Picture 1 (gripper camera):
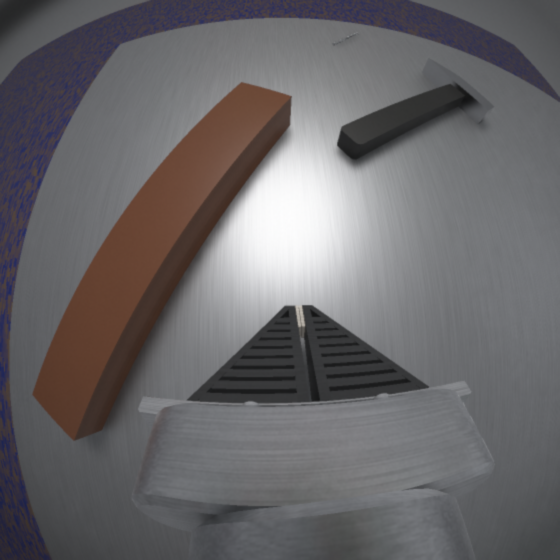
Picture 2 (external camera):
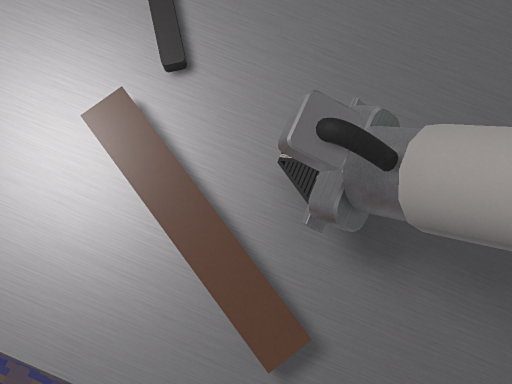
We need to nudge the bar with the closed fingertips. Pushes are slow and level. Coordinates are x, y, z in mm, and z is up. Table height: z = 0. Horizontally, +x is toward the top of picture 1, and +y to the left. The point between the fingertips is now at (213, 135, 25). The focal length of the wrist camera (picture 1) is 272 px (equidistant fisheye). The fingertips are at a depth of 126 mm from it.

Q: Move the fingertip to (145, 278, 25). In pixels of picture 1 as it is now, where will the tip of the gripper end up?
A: (54, 416)

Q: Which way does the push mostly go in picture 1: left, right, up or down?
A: left

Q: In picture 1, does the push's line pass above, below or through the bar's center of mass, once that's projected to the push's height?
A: Below it

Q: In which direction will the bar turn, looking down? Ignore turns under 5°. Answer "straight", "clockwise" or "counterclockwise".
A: clockwise

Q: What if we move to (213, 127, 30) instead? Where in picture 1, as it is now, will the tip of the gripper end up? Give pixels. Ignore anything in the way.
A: (317, 309)

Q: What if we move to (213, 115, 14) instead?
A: (334, 313)

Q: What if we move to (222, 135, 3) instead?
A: (295, 300)

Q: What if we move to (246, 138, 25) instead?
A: (291, 244)

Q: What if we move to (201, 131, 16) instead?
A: (306, 337)

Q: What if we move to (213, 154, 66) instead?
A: (249, 293)

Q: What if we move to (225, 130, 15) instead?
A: (307, 290)
